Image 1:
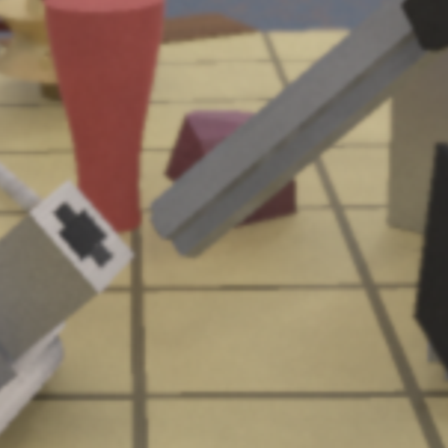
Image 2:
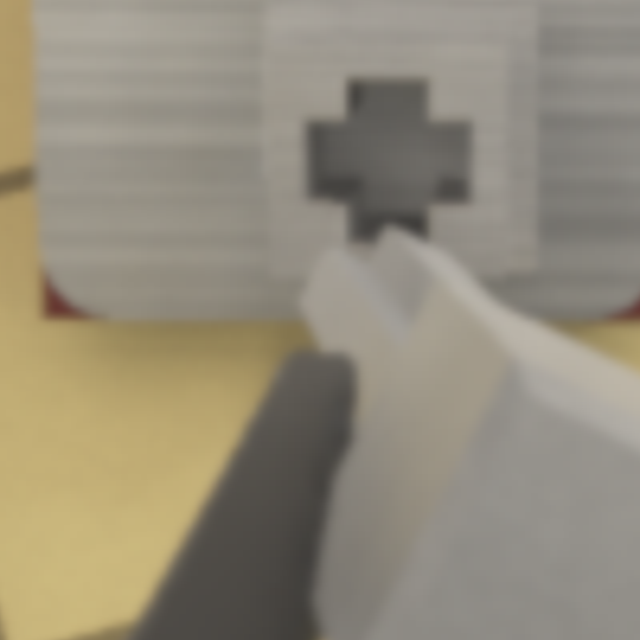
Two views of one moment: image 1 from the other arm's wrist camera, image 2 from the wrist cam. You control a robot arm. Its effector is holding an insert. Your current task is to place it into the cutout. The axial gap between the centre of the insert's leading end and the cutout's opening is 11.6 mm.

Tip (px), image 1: (170, 233)
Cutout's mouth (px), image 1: (83, 234)
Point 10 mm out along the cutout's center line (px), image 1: (126, 198)
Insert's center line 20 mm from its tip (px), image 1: (268, 151)
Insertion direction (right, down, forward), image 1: [-0.64, 0.58, 0.50]
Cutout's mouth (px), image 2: (387, 162)
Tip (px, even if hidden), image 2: (381, 306)
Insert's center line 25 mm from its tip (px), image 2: (420, 361)
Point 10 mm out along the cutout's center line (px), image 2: (379, 176)
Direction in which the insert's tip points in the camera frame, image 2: [-0.23, -0.12, 0.97]
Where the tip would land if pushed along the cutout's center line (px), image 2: (391, 283)
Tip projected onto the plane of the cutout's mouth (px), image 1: (119, 274)
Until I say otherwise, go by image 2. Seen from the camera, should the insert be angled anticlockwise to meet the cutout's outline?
Yes
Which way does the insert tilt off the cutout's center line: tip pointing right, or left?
Left
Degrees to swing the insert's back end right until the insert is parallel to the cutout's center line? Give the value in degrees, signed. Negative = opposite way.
-8
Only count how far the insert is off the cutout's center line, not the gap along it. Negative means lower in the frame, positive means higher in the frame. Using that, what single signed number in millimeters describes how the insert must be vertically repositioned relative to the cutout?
+8.4 mm
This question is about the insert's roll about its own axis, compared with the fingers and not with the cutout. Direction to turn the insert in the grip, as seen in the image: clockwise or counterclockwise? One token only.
counterclockwise
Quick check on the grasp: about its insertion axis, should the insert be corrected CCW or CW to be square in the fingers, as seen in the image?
CCW
